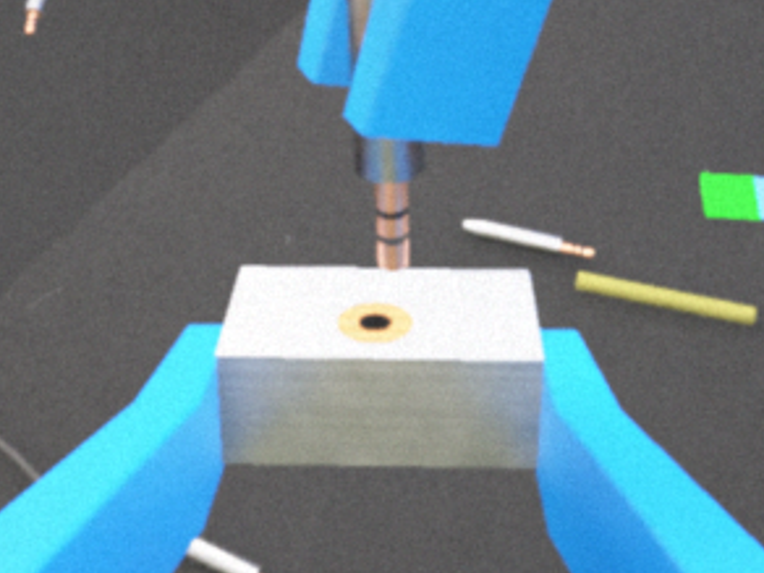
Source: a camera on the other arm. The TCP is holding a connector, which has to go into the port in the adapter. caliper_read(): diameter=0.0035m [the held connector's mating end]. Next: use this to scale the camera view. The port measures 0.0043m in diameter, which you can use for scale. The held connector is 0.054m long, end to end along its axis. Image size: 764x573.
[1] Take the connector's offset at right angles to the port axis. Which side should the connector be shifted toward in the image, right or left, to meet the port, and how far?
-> Left, 2 mm

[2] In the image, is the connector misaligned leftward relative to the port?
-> No

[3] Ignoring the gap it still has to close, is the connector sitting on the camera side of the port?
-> Yes

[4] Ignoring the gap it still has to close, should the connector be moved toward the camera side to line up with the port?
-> No

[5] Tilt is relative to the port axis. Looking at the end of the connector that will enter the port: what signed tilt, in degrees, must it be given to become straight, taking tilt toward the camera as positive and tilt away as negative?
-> 6°

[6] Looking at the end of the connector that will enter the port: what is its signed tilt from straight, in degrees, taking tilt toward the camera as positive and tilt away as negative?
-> -6°

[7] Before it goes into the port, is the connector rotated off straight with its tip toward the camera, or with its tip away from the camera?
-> It's rotated with its tip away from the camera.

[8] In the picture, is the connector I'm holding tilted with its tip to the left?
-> No

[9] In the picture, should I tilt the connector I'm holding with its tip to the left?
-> Yes

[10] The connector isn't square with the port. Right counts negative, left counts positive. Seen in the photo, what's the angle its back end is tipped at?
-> 2°
